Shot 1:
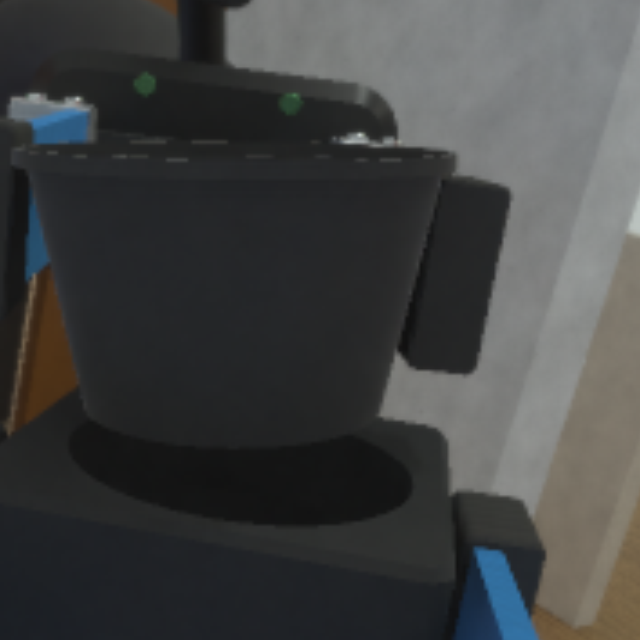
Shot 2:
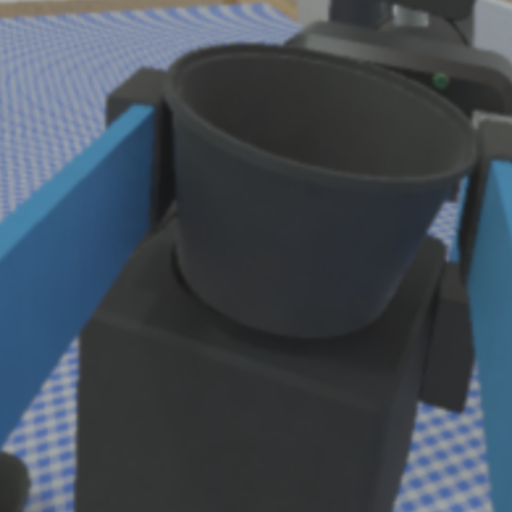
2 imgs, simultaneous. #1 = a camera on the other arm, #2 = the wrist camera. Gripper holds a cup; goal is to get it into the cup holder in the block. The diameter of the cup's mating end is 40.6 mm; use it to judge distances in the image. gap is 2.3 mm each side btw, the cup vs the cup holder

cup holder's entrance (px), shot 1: (241, 456)
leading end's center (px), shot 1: (232, 401)
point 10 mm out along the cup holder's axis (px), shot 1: (251, 383)
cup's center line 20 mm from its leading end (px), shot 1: (234, 256)
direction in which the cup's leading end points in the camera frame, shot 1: [-0.01, 0.95, 0.30]
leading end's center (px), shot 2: (286, 263)
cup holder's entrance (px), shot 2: (284, 258)
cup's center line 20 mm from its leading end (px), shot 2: (309, 170)
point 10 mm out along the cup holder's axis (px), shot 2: (289, 214)
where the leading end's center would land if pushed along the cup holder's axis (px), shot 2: (283, 285)
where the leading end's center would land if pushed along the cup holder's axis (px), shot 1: (228, 433)
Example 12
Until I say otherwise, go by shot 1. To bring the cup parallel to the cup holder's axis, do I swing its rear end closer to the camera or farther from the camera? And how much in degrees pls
0.3 degrees farther
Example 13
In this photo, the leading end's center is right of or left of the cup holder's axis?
left
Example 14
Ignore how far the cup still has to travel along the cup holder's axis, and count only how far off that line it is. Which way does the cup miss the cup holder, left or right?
left
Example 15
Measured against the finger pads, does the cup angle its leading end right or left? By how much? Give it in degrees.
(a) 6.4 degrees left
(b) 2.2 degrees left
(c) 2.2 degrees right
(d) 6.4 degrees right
d
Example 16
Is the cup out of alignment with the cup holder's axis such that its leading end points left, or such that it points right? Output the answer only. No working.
right
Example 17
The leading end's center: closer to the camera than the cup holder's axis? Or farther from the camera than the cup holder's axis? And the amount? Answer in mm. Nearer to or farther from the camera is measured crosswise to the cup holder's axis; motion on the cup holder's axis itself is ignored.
8.9 mm farther
